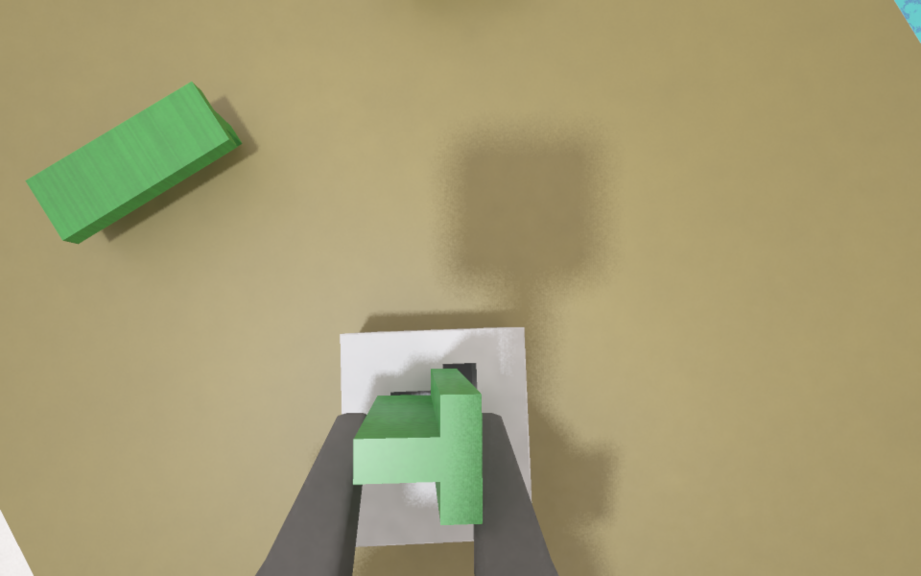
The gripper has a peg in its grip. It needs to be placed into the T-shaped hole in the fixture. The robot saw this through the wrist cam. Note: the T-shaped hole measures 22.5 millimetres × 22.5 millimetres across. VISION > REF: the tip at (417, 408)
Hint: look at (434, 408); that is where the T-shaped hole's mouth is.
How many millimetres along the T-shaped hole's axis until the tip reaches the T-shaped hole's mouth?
Unclear when looking along the axis: roughly 0 to 10 mm. A look from the side would help.
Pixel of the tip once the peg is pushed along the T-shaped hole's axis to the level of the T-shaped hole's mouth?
(417, 408)
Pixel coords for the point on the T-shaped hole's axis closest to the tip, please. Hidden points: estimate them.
(434, 408)
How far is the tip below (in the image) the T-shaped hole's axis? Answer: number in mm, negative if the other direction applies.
0
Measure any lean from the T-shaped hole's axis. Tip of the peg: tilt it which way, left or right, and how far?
2.8° to the right
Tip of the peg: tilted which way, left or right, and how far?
2.8° to the left
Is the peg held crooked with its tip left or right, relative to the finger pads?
left
